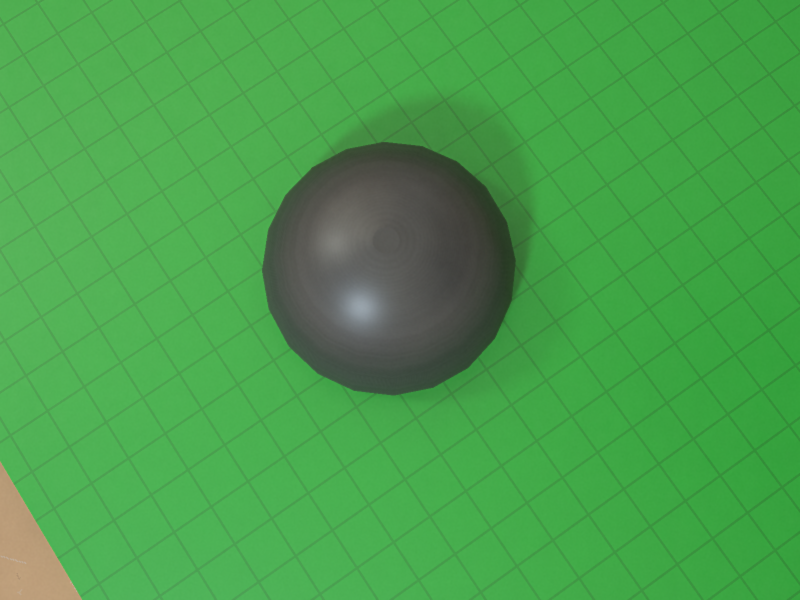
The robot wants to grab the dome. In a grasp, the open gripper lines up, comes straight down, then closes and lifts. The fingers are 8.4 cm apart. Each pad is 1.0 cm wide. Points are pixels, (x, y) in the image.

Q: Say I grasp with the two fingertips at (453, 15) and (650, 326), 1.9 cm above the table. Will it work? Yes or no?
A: No
